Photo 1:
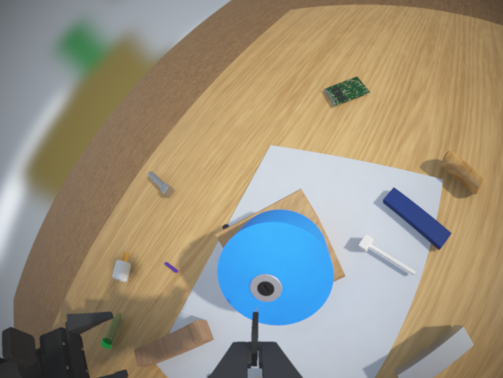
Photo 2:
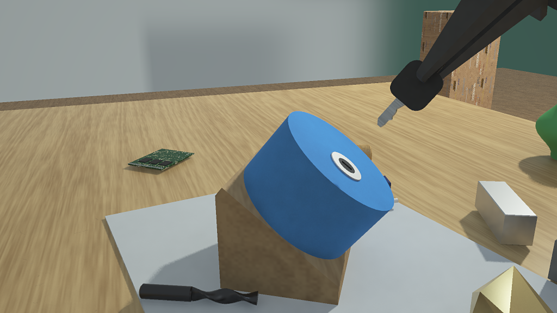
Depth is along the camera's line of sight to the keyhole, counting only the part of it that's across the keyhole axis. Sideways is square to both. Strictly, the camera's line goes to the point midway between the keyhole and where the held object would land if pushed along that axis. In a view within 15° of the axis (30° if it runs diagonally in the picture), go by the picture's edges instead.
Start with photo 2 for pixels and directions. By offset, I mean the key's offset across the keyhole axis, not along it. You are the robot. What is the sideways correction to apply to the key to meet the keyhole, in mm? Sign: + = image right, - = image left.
+2 mm

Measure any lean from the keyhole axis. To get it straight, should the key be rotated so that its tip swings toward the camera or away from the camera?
Away from the camera

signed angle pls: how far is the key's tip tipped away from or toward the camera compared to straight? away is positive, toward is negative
-10°
